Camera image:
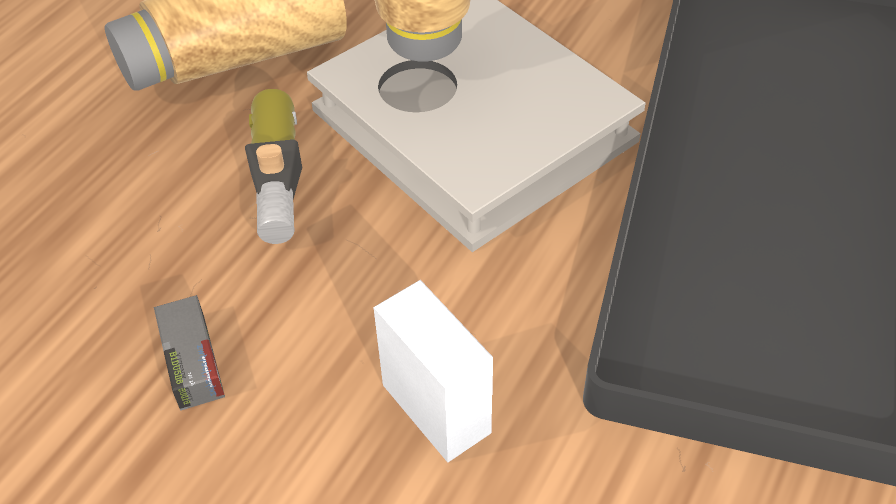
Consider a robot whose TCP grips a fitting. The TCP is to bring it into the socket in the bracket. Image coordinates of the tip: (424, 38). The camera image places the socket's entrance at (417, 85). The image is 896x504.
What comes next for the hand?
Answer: Shift the fitting 3.7 mm left and 5.8 mm closer to the camera. Then guide it straight in.
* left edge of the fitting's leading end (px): (389, 39)
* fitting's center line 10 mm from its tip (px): (423, 17)
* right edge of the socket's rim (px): (457, 83)
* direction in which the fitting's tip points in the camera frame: [0.02, 0.64, 0.77]
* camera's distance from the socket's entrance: 42.6 cm
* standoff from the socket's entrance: 18.8 mm
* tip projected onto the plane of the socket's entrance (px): (426, 75)
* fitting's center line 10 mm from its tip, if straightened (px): (423, 17)
